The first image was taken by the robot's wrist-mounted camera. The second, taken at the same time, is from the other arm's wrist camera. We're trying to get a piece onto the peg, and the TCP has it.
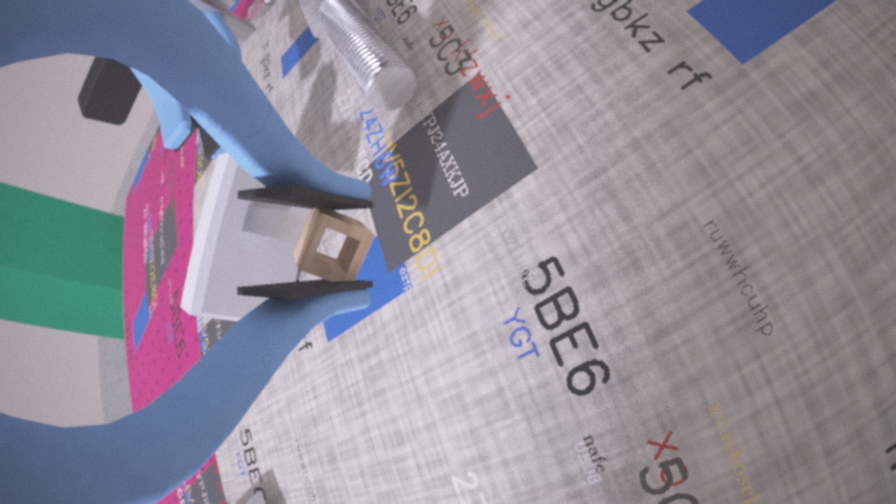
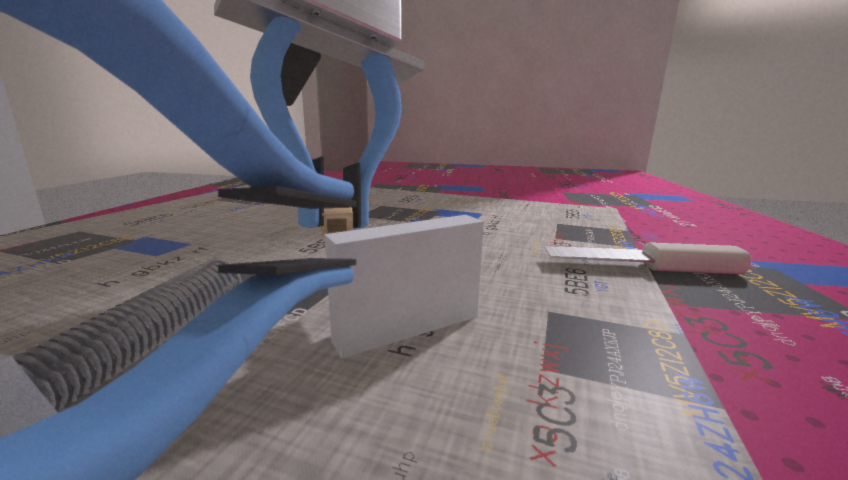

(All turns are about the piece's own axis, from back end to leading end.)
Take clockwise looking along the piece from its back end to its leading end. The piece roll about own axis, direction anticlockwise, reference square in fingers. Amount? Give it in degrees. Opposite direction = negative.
-20.2
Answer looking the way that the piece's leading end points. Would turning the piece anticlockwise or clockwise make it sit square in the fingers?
anticlockwise
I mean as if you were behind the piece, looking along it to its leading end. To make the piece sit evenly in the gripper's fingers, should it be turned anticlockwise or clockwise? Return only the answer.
anticlockwise
